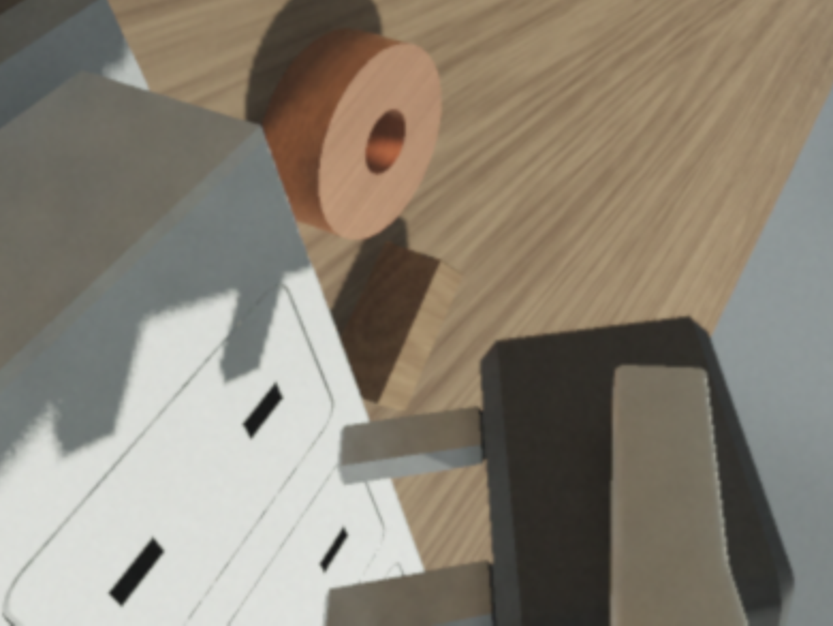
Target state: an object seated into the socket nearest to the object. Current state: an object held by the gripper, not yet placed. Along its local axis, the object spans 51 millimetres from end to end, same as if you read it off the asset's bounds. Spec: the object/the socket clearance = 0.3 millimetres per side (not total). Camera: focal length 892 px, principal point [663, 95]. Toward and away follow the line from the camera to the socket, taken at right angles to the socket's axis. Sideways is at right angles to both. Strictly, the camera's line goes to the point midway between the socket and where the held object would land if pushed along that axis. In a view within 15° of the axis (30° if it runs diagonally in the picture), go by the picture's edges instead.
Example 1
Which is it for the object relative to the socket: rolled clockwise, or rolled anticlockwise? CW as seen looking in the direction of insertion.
Clockwise
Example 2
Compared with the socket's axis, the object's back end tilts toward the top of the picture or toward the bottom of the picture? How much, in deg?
Up, 30°
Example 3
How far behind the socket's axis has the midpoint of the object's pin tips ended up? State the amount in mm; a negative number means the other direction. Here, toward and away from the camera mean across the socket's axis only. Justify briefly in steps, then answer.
Tip at [332, 534], socket at [204, 485]
Gap along the axis ≈ 19.1 mm
Pushed straight in, it lands at [204, 477]
Its miss has a component of 4.6 px toward the viewer
Scale that way ≈ 4.23 px/mm
Offset = 4.6 / 4.23 = 1.1 mm
So: -1.1
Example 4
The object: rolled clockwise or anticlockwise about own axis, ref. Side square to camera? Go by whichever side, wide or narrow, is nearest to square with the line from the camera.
Clockwise
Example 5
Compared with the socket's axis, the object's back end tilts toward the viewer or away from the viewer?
Away
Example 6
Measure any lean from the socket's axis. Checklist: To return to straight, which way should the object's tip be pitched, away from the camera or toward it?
The tip should be pitched 14° away from the camera.
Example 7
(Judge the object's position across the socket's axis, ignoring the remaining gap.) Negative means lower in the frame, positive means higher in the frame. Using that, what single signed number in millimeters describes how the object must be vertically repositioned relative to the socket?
-0.8 mm
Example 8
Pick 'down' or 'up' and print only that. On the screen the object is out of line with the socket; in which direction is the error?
up
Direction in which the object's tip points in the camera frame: [-0.97, 0.07, -0.22]
